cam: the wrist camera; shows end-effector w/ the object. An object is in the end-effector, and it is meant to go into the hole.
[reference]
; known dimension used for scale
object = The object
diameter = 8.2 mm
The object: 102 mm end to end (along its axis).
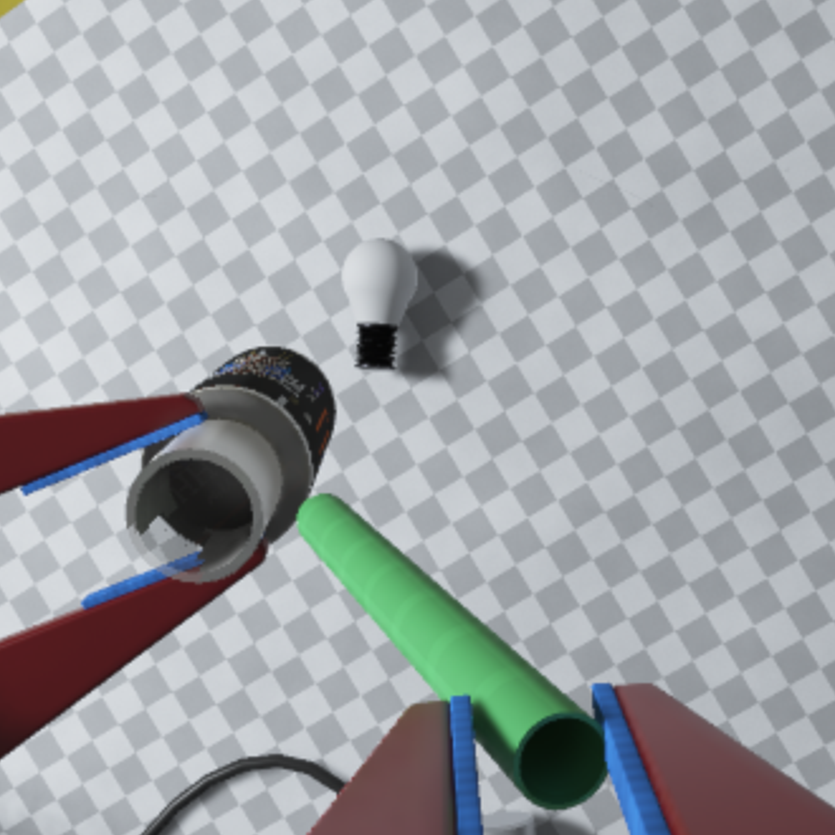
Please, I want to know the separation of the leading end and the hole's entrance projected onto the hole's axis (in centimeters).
0.91 cm

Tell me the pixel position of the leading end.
(324, 520)

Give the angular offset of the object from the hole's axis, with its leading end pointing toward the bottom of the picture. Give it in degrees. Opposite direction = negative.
1

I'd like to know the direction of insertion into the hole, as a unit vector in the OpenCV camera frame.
[-0.03, -0.27, 0.96]

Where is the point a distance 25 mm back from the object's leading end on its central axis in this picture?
(359, 555)

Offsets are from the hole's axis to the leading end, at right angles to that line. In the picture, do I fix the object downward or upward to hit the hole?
Fix it downward in the picture.

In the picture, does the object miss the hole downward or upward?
It misses upward in the picture.

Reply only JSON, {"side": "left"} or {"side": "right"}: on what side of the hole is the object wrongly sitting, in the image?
{"side": "right"}

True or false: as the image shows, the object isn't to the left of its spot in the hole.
True

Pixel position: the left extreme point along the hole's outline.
(135, 516)

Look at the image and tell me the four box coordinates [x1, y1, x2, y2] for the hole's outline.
[135, 458, 252, 572]

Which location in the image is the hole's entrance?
(194, 516)

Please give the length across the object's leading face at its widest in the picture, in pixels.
55 px

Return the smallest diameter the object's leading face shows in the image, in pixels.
53 px

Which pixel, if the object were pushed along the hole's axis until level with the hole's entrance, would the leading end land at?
(327, 508)

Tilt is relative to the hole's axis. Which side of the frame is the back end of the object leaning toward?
Right
